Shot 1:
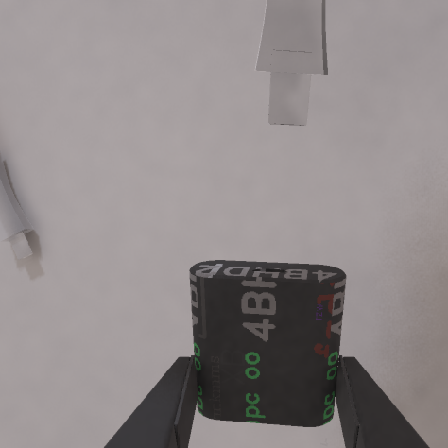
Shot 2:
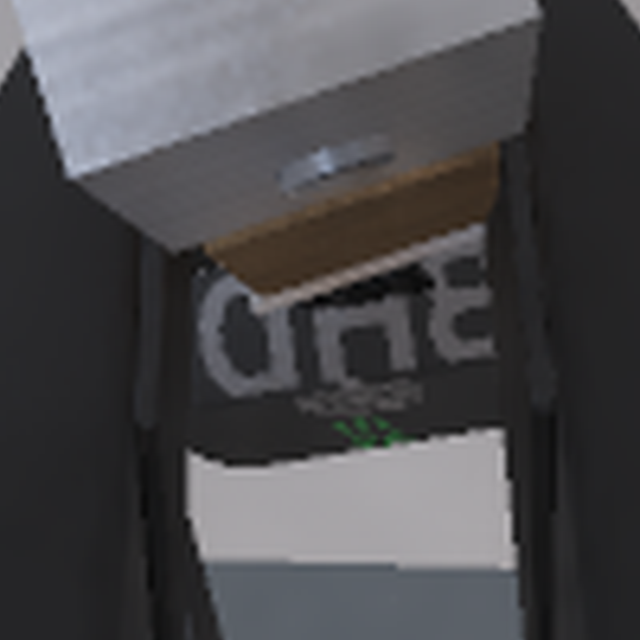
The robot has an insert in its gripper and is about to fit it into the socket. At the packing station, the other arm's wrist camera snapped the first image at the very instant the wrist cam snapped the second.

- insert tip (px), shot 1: [287, 124]
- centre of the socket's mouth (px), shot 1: [270, 270]
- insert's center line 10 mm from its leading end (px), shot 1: [291, 56]
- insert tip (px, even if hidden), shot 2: [376, 233]
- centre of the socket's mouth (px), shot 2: [367, 282]
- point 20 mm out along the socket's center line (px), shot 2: [327, 223]
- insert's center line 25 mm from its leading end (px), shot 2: [354, 181]
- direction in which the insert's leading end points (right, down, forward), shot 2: [0.05, 0.21, 0.98]
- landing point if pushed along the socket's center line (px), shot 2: [421, 310]
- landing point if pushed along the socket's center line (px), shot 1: [282, 273]
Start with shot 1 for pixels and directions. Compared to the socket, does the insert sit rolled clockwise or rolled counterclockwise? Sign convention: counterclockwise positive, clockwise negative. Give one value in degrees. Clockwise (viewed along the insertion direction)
10
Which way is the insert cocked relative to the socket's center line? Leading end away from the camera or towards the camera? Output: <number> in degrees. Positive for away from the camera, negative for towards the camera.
5
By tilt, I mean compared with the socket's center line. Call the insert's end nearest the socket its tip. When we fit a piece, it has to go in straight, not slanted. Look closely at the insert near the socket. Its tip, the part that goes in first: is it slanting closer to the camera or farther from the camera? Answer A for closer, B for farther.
B
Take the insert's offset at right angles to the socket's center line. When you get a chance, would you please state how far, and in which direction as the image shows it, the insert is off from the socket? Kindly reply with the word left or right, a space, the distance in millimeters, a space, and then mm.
right 2.4 mm
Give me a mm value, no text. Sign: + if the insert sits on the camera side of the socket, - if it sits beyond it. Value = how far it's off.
2.2
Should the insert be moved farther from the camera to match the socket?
Yes
